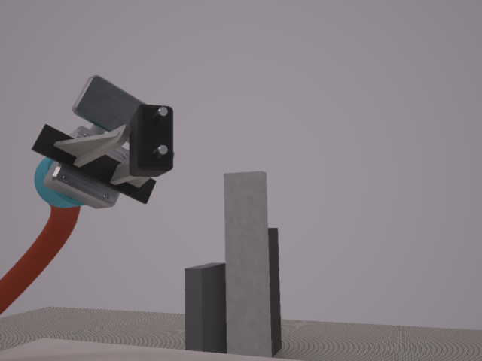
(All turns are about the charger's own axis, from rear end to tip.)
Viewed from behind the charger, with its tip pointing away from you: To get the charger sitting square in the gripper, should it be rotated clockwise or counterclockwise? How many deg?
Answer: counterclockwise, 24.7 degrees

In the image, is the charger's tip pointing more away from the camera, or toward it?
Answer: toward
